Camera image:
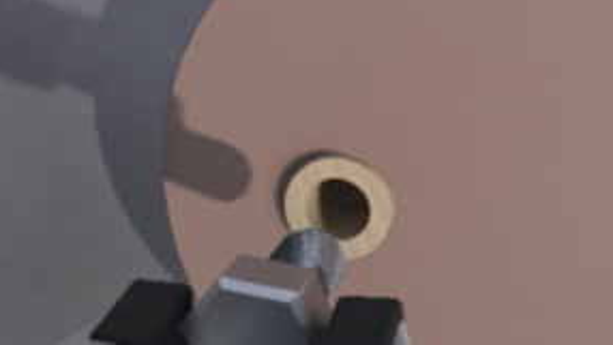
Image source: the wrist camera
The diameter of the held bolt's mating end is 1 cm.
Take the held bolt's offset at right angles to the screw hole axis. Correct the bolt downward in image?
No
